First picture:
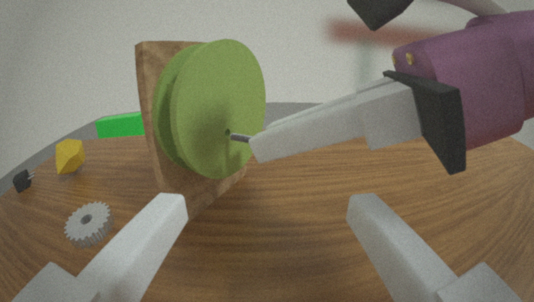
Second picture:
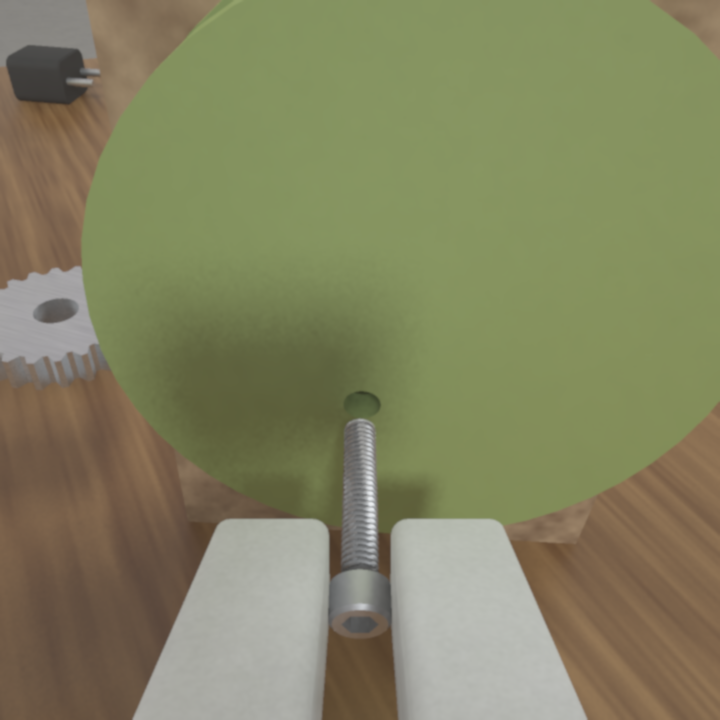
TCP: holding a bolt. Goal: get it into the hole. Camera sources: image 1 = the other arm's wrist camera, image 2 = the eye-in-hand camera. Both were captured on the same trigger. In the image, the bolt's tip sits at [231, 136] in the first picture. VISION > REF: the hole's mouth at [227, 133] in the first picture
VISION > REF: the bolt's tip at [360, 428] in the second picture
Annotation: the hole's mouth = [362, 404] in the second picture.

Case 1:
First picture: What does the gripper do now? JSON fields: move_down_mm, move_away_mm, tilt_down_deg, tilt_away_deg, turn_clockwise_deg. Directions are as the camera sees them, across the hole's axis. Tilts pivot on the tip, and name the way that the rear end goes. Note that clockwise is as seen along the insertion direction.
{"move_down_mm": -1.7, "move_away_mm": -0.6, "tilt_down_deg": 1, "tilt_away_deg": -2, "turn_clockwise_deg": 0}
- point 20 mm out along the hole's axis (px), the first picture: [253, 137]
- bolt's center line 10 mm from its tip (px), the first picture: [244, 138]
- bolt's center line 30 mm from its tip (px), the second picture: [360, 606]
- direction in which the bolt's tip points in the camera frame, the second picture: [0.00, -0.64, 0.77]
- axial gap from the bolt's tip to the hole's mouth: 0.36 cm
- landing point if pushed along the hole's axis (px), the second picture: [360, 412]
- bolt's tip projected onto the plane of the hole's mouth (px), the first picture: [227, 135]
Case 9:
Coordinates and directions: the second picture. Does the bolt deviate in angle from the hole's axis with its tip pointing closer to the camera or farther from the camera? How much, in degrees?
closer, 0.1 degrees
